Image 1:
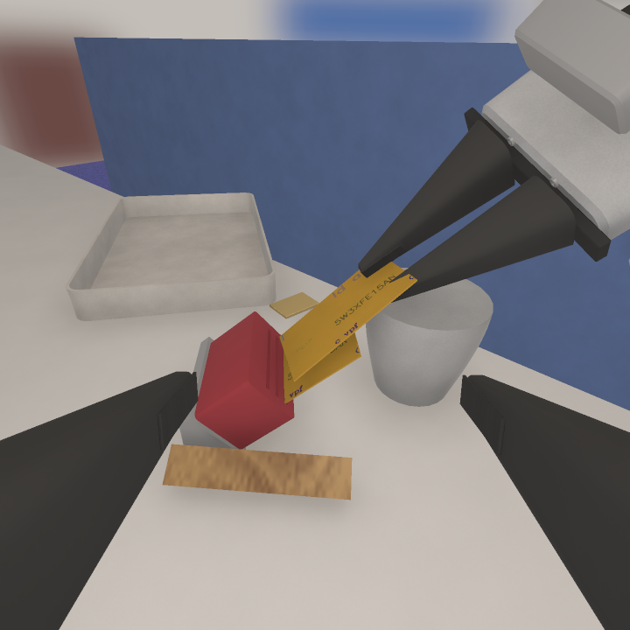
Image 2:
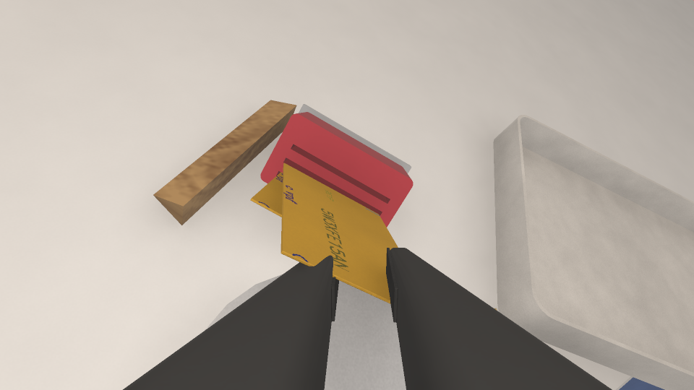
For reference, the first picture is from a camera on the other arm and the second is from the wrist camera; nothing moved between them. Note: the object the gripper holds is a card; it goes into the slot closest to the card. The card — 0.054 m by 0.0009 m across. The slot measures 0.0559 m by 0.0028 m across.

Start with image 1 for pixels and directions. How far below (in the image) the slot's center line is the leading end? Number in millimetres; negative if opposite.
-0.4
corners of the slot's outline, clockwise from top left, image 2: (285, 157), (382, 212), (379, 216), (283, 162)
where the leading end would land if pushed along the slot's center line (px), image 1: (276, 363)
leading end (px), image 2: (333, 190)
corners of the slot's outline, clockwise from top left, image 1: (275, 335), (278, 338), (278, 397), (275, 395)
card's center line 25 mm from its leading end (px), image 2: (339, 209)

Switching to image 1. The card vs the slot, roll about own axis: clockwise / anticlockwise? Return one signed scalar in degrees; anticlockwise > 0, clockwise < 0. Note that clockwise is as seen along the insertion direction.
-2

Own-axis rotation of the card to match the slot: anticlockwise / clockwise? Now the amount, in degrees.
anticlockwise, 2°

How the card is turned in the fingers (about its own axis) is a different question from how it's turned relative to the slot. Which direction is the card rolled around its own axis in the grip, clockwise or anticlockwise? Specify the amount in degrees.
clockwise, 32°
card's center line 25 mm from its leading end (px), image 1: (317, 331)
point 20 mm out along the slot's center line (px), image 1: (302, 346)
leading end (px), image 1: (286, 357)

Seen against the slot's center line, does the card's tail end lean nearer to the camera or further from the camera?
further

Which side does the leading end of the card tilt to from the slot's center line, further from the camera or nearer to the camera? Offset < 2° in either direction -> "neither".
nearer
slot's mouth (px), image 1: (277, 363)
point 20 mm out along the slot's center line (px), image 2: (330, 196)
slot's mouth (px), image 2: (333, 187)
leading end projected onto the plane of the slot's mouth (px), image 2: (334, 187)

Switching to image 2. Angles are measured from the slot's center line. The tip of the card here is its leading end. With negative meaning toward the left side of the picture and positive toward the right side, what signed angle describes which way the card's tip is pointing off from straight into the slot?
-10°

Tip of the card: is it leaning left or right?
Left.
